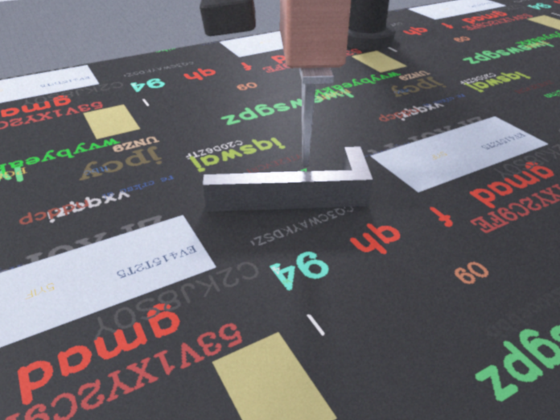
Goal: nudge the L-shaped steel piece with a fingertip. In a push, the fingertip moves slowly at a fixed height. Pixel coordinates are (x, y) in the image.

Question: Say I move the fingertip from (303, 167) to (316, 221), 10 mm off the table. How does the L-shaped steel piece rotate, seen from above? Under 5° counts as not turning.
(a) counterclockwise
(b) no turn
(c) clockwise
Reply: c
